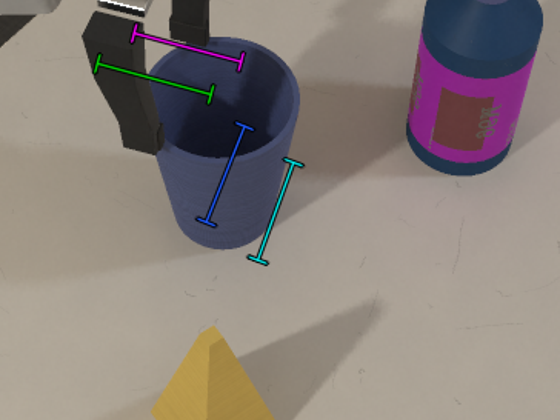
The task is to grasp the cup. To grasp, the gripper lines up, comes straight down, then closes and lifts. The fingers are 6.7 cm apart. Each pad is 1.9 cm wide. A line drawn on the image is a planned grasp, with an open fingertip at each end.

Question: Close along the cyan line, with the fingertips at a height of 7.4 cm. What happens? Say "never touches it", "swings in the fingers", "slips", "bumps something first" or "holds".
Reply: bumps something first
